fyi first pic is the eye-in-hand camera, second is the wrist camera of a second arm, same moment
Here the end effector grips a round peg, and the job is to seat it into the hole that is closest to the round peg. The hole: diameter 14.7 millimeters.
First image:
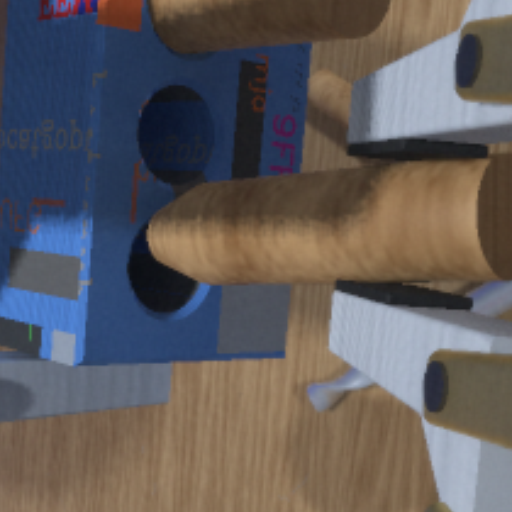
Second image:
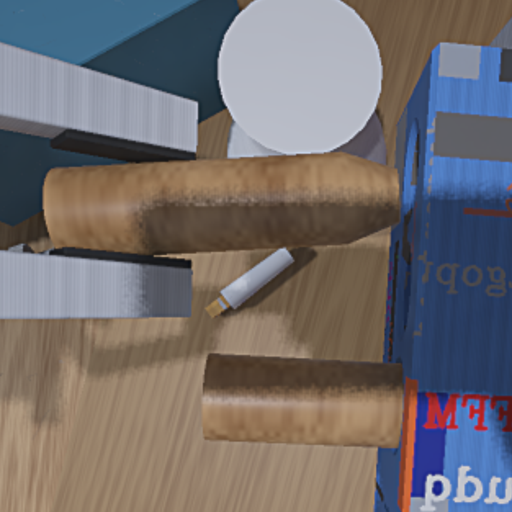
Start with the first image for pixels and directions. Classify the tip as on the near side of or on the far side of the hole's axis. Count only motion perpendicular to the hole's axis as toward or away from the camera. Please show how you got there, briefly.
The first image: tip at (168, 236), hole at (172, 265)
The second image: tip at (398, 195), hole at (410, 172)
Let g be the gap along the axis, d the offset away from the first image's camera, and s the offset downward in the first image
s ≈ -4.2 mm
In the first image it looks -1.2 mm out along the axis: 0.64 g + 0.77 d + 0.02 s = -1.2
In the second image it looks 1.7 mm out along the axis: 0.99 g + 0.13 d + 0.02 s = 1.7
Solving: g = 2.2 mm, d = -3.3 mm
=> Near side

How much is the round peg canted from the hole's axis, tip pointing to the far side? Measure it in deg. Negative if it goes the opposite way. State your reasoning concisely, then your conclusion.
If it were straight, the round peg would be seen about 39° from end-on
It's seen about 45° from end-on
Its tail end leans 45 - 39 = 6° to the far side, so its tip points to the near side
=> -6

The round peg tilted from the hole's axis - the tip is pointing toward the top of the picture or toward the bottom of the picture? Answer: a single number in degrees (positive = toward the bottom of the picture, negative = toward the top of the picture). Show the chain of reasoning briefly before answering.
Tip at (168, 236)
50 mm back along its center line: (479, 218)
If it were straight, that would be at (451, 267)
The difference has a component of 53.5 px toward the top of the picture
At about 8.97 px/mm, that's 53.5 / 8.97 = 6.0 mm
Its tail end leans asin(6.0 / 50) = 7° that way, so its tip points toward the bottom of the picture
=> 7
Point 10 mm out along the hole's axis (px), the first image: (216, 271)
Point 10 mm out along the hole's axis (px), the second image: (349, 167)
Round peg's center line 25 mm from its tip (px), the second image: (242, 204)
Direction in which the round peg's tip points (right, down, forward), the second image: [1.00, -0.05, -0.01]
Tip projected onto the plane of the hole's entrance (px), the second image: (411, 196)
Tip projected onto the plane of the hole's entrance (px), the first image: (159, 235)
